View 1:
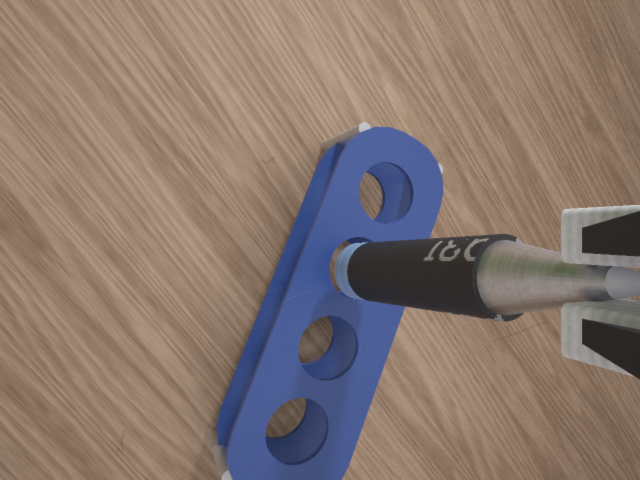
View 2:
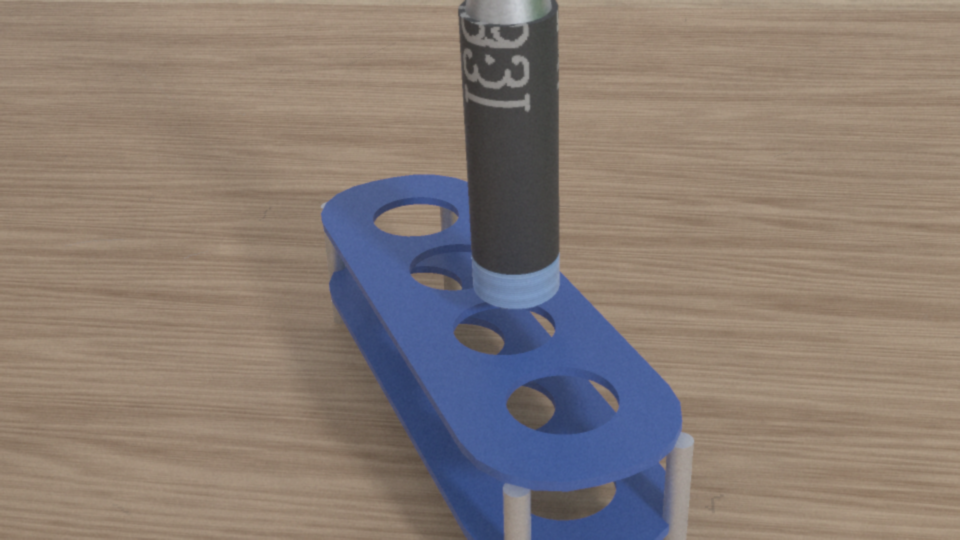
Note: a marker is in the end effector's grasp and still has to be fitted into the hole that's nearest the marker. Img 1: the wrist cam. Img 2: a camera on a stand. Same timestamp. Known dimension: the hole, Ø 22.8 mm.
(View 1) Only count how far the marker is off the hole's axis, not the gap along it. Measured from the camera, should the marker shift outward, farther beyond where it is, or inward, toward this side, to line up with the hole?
Outward
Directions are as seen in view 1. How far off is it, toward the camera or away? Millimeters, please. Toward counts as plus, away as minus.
+4.2 mm
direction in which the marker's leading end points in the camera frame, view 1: [-0.42, 0.05, 0.91]
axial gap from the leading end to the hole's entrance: 8.3 mm
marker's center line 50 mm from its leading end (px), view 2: (510, 77)
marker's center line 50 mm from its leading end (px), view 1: (460, 275)
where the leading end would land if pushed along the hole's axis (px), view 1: (347, 269)
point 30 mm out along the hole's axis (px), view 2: (501, 204)
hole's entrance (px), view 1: (358, 268)
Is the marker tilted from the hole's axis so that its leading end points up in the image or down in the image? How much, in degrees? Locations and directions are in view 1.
down, 3°
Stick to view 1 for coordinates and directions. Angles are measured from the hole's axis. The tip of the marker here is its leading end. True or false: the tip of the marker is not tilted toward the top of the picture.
True
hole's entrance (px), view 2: (504, 326)
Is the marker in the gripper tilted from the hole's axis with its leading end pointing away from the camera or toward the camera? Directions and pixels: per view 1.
toward
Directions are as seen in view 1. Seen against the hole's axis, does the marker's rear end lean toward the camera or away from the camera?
away
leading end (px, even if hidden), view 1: (358, 270)
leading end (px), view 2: (516, 286)
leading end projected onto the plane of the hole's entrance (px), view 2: (517, 318)
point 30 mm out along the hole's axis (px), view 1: (402, 275)
